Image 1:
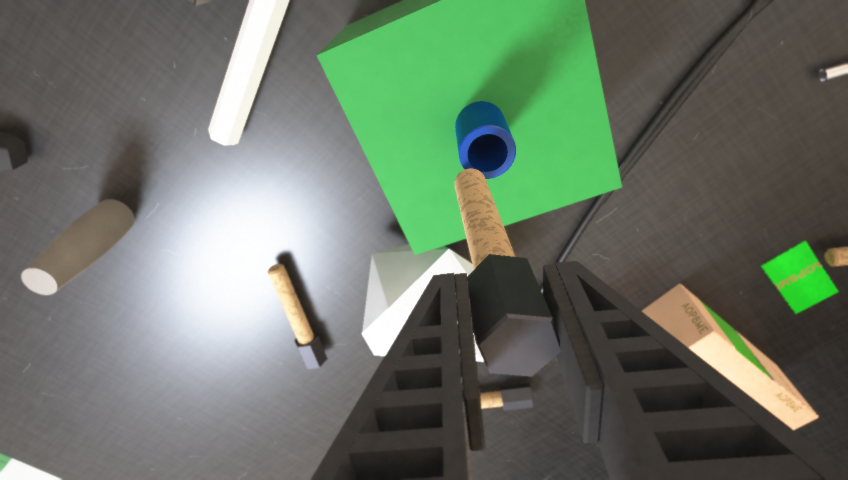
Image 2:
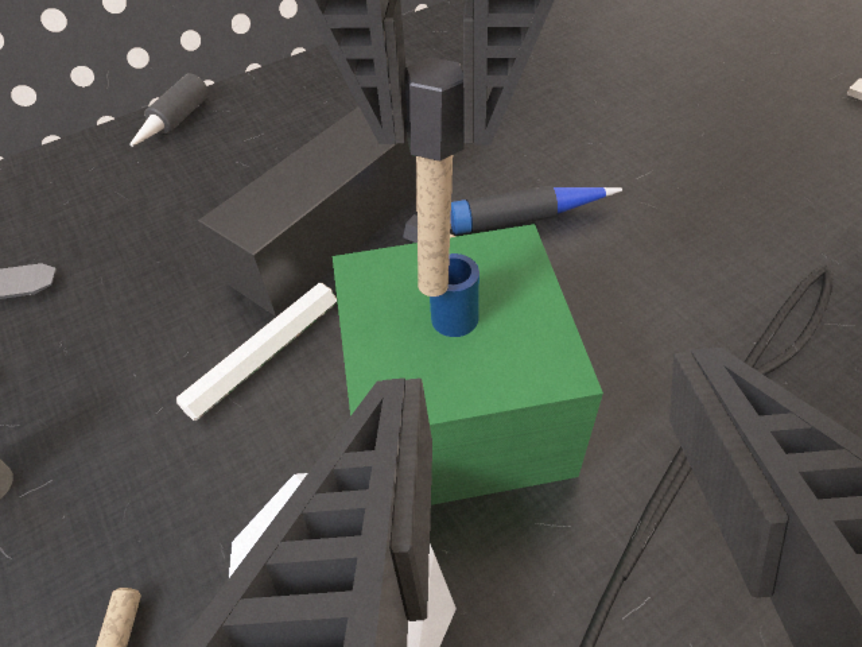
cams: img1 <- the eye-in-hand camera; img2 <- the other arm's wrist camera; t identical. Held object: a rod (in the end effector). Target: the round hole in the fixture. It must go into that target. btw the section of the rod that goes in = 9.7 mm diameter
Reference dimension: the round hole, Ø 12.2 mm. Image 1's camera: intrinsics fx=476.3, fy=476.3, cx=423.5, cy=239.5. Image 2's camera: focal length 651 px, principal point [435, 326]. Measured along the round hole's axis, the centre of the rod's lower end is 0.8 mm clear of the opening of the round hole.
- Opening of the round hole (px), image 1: [487, 153]
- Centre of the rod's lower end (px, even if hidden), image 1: [469, 181]
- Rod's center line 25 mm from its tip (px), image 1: [480, 218]
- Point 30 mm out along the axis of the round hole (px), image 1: [499, 198]
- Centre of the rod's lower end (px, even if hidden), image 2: [433, 287]
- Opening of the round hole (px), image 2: [453, 271]
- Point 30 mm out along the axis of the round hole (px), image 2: [451, 202]
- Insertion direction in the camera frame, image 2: [0.04, 0.62, 0.78]
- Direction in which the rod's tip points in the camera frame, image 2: [-0.01, 0.64, 0.77]
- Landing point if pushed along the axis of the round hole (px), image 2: [433, 289]
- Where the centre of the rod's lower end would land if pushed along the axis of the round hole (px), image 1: [469, 180]
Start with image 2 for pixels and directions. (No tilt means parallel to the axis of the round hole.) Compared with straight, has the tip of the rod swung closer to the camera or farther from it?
closer
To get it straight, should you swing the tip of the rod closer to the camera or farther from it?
farther
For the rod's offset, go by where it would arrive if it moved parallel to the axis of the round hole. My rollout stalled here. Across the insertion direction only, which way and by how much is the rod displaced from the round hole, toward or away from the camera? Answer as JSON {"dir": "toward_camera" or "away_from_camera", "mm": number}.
{"dir": "toward_camera", "mm": 7.7}
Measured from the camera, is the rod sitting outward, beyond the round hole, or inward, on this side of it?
Inward
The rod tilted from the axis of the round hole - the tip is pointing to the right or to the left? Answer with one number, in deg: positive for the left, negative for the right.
3
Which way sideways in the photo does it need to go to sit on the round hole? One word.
right
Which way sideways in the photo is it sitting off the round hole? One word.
left
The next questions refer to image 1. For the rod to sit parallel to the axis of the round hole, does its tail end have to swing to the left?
Yes
